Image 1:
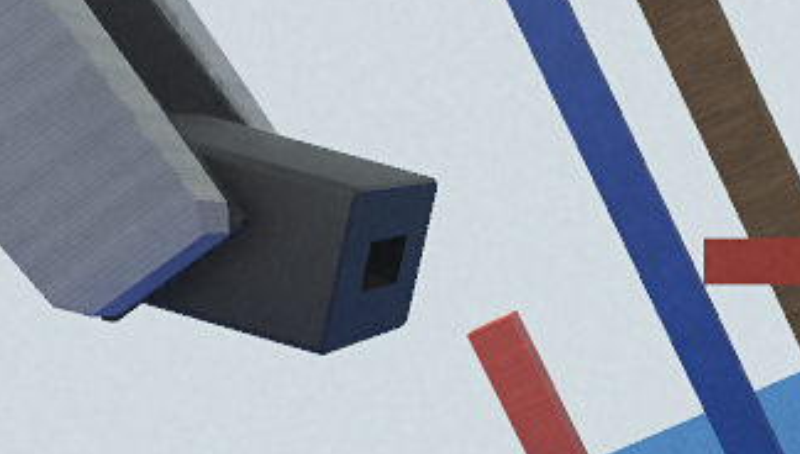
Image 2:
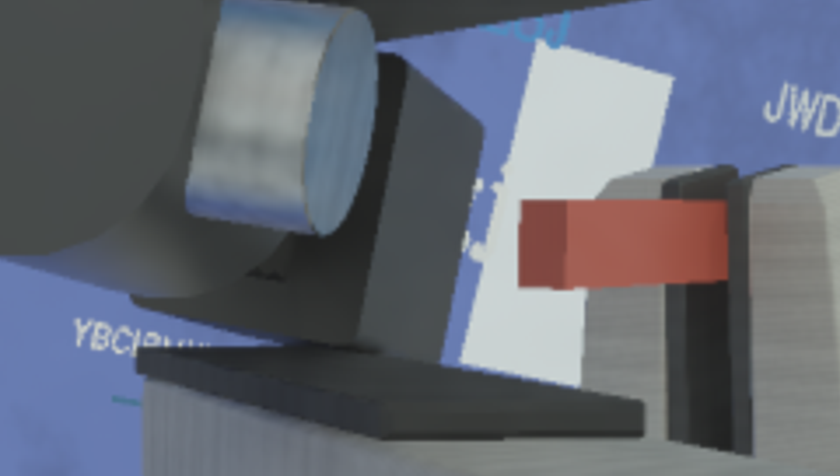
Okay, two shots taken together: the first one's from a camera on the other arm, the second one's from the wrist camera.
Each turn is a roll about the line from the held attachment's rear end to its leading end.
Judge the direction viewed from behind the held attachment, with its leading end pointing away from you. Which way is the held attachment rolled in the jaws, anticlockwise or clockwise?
Clockwise
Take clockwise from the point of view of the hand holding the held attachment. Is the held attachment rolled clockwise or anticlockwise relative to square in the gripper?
Clockwise
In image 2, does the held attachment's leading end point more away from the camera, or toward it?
Away
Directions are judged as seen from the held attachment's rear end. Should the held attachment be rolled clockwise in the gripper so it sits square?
No
